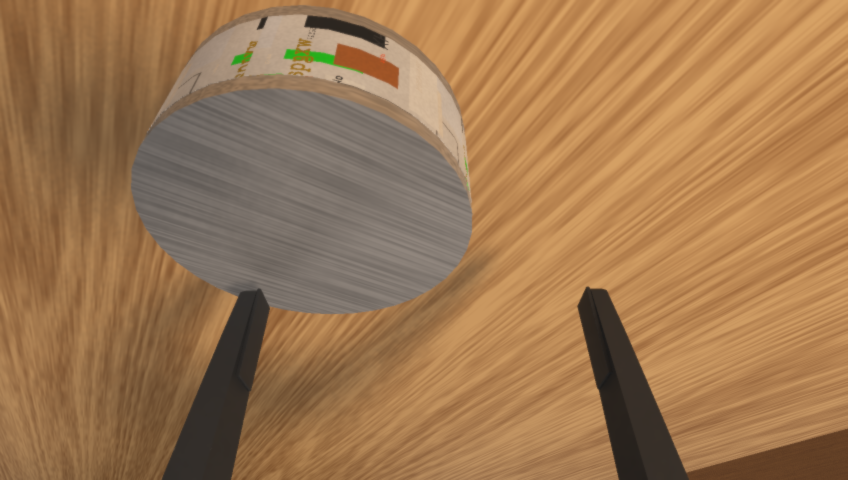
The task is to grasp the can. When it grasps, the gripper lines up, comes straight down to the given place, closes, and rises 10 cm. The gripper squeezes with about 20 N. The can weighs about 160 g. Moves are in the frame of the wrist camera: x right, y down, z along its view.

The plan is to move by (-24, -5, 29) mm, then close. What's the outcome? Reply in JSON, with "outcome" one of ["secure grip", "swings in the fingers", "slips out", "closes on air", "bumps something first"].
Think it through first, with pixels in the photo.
Open fingertips: (225, 274) and (486, 273)
Their height above the table: 20 mm
Way in: clear.
The fingers overlap it by 15 mm from their tips.
They meet a corner or a slope.
That's too steep for friction to hold.
Answer: {"outcome": "slips out"}

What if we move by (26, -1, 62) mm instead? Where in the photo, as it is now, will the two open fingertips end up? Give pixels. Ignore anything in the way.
(375, 278) and (594, 277)

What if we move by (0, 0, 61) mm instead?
(314, 280) and (533, 279)

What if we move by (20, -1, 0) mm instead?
(336, 294) and (651, 292)
